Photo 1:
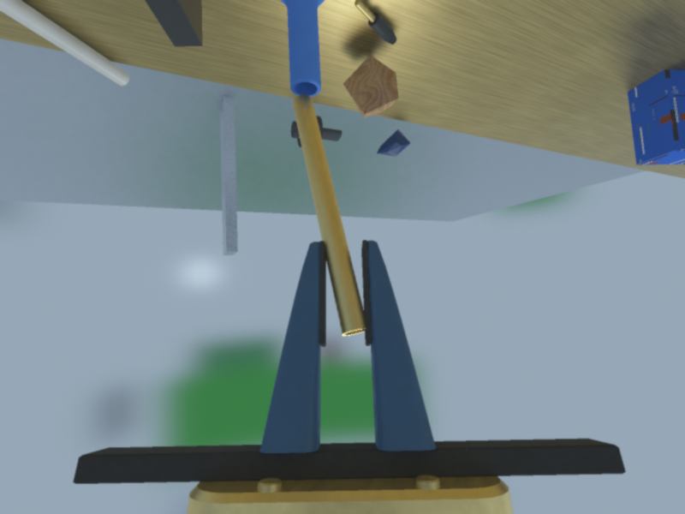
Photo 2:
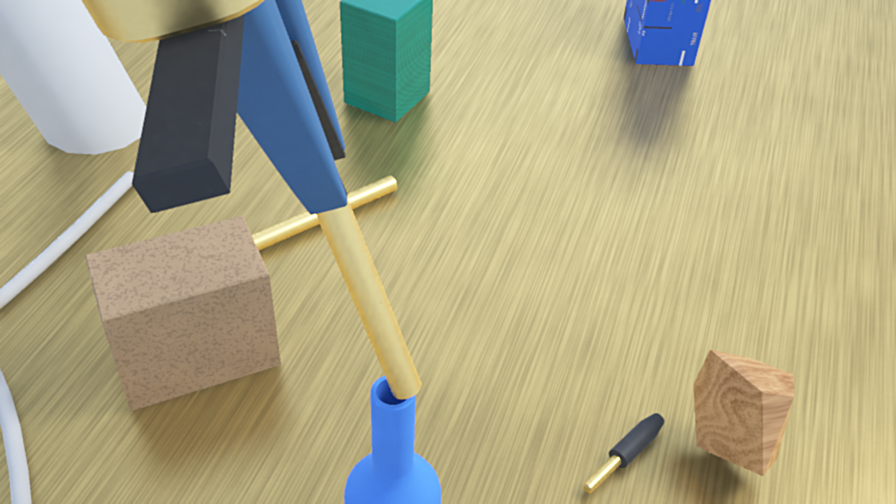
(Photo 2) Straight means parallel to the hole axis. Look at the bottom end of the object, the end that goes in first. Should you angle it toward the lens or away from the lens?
away
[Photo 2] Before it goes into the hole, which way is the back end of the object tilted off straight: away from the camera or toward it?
The back end is tilted 8.7° away from the camera.
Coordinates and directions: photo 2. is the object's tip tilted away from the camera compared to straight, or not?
no
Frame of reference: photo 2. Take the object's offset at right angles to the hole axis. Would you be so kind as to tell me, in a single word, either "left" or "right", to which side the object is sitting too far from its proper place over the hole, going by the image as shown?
right
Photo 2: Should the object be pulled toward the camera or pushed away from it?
pushed
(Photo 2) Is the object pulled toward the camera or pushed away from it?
pulled
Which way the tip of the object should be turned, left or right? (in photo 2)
It should be turned to the left.
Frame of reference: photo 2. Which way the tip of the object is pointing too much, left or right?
It points too much to the right.
